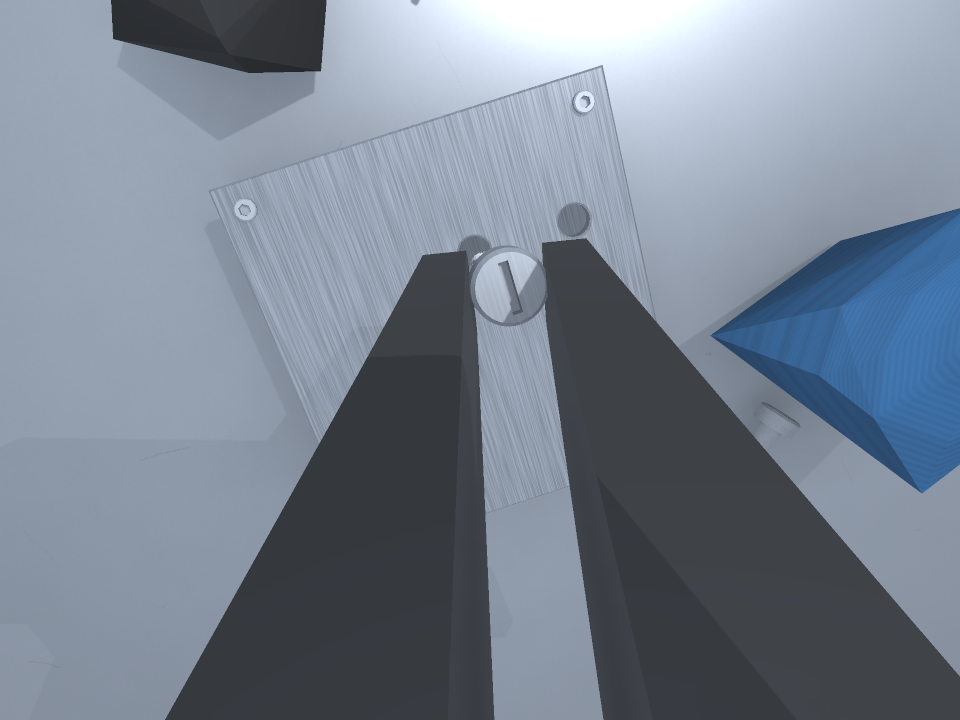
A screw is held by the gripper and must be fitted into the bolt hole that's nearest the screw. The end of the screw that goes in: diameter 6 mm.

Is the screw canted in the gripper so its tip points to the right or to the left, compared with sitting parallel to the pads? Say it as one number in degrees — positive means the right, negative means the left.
-9

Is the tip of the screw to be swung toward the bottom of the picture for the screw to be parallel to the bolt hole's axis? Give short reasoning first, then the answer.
Tip at [485, 267]
20 mm back along its center line: [502, 281]
If it were straight, that would be at [501, 291]
The difference has a component of 10.4 px toward the top of the picture
At about 6.4 px/mm, that's 10.4 / 6.4 = 1.6 mm
Its tail end leans asin(1.6 / 20) = 5° that way, so its tip points toward the bottom of the picture
So: No

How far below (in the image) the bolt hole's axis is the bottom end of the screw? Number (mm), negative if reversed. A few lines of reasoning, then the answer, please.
Tip at [485, 267], bolt hole at [474, 252]
Gap along the axis ≈ 18.7 mm
Pushed straight in, it lands at [474, 250]
Its miss has a component of 2.6 px toward the top of the picture
Scale that way ≈ 4.78 px/mm
Offset = 2.6 / 4.78 = 0.5 mm
So: -0.5
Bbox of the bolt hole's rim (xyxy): [458, 236, 490, 268]
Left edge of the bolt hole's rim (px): [458, 253]
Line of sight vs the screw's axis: 10°
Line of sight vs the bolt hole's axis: 12°
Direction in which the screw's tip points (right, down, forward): [-0.12, -0.24, 0.96]
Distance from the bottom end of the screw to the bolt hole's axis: 0.6 mm
